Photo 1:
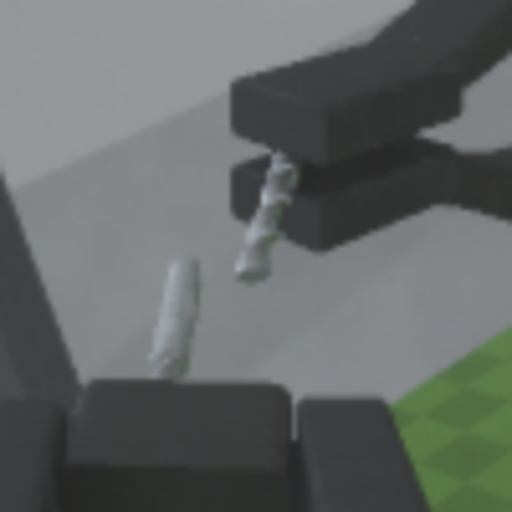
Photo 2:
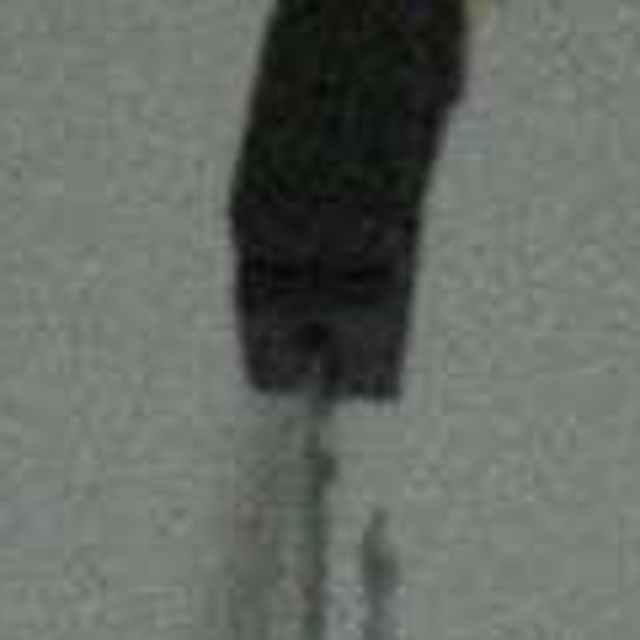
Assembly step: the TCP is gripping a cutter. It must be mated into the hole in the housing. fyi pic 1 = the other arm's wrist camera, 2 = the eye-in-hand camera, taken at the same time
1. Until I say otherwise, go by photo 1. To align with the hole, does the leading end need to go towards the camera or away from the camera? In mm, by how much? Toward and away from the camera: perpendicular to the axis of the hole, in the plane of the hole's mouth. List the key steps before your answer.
Photo 1: leading end at (253, 275), hole at (223, 455)
Photo 2: leading end at (379, 519), hole at (319, 335)
Let g be the gap along the axis, d the offset away from photo 1's camera, and s the offset to the right in photo 1
s ≈ 1.6 mm
In photo 1 it looks 20.6 mm out along the axis: 0.57 g - 0.82 d + 0.01 s = 20.6
In photo 2 it looks 18.9 mm out along the axis: 0.78 g + 0.08 d - 0.63 s = 18.9
Solving: g = 26.2 mm, d = -6.9 mm
Answer: 6.9 mm away

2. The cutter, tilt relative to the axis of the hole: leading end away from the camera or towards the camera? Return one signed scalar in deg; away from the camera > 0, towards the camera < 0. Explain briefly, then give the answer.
Leading end at (253, 275)
30 mm back along its center line: (283, 179)
If it were straight, that would be at (259, 179)
The difference has a component of 2.0 px towards the camera
At about 6.77 px/mm, that's 2.0 / 6.77 = 0.3 mm
Its rear end leans asin(0.3 / 30) = 1° that way, so its leading end points away from the camera
Answer: +1
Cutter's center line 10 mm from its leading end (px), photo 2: (380, 599)
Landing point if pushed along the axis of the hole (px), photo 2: (375, 322)
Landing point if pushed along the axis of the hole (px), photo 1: (244, 398)

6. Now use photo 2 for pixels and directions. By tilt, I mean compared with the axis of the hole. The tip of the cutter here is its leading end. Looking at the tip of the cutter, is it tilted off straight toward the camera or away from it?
Away

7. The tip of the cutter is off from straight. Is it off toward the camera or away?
away

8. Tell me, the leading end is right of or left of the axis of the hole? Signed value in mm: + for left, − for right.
-6.6
